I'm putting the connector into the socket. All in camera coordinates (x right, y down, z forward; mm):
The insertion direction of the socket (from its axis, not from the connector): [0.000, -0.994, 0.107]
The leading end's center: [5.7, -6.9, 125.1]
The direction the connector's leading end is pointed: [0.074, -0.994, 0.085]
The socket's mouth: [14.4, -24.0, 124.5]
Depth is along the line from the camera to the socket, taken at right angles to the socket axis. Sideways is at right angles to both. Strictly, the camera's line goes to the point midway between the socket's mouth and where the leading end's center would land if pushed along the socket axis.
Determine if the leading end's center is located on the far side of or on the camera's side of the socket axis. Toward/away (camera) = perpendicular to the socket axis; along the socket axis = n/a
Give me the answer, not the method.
Far side

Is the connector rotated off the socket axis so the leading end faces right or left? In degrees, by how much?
Right, 4 deg

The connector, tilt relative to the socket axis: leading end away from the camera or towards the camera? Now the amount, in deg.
Towards, 1 deg

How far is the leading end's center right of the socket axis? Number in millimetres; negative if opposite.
-9
